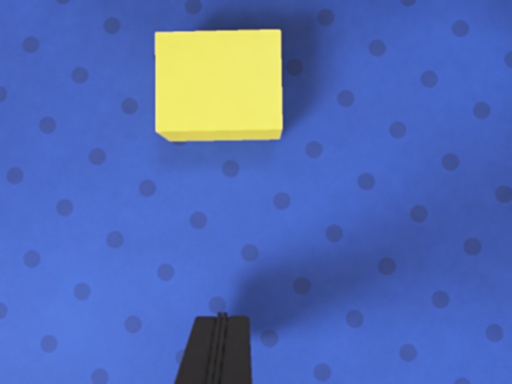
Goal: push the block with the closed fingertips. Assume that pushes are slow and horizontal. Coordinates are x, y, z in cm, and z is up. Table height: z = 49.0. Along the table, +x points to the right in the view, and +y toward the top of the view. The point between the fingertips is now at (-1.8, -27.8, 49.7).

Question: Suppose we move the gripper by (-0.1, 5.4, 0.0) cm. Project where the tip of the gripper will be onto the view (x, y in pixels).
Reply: (221, 122)

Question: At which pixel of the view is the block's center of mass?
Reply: (221, 89)

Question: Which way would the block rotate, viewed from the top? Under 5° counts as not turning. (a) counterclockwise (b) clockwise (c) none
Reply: c

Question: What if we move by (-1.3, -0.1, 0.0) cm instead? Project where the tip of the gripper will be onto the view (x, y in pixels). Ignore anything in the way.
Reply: (173, 339)
